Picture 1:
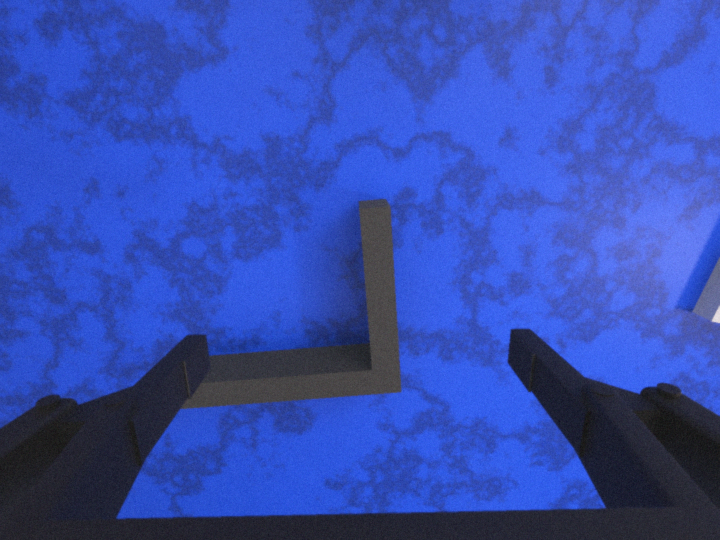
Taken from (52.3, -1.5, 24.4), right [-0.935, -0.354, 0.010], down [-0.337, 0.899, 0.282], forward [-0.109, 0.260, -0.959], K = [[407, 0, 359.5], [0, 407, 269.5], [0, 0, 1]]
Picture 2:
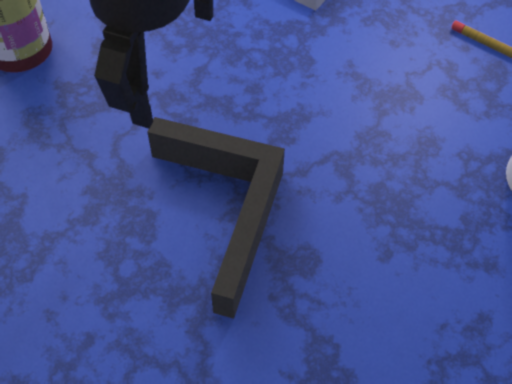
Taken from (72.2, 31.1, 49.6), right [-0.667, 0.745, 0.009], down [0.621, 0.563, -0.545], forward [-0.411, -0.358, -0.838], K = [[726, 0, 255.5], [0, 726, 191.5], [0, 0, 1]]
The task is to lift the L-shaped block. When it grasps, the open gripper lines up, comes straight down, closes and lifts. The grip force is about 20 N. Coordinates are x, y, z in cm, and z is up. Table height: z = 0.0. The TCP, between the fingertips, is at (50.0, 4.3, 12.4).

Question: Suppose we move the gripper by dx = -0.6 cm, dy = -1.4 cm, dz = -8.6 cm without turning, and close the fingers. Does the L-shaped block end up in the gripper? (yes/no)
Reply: no

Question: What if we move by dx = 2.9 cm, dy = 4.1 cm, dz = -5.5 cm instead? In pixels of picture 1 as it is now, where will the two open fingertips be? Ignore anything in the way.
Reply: (167, 350) and (374, 346)

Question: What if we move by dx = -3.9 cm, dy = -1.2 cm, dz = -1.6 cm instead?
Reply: (334, 336) and (600, 331)
